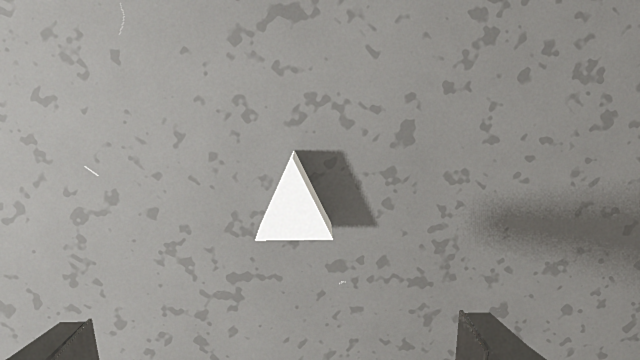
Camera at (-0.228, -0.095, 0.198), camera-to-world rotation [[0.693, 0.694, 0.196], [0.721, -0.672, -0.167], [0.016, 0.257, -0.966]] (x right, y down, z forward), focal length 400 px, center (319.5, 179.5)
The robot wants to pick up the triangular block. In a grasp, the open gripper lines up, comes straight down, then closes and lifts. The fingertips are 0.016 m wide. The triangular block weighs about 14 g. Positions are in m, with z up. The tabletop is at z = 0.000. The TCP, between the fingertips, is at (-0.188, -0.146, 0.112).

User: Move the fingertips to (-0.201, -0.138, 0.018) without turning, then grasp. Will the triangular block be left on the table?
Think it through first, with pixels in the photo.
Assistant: Open fingertips: (190, 185) and (381, 181)
Their height above the table: 0.018 m
Way in: clear.
The fingers overlap it by 0.003 m from their tips.
Width at the pads: 0.018 m
Once gripped, the pads press on it about 25° from head-on.
Weight: about 14 g
Center of mass: (294, 206), 0.013 m horizontally from the middle of where it's gripped
The pads can hold that.
Answer: No.

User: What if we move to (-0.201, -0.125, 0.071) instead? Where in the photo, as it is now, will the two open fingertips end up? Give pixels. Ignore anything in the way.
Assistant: (169, 202) and (437, 197)

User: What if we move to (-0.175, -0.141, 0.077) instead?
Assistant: (192, 292) and (456, 286)

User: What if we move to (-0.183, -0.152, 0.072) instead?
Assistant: (158, 291) and (413, 285)

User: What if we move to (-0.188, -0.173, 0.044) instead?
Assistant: (140, 279) and (351, 274)
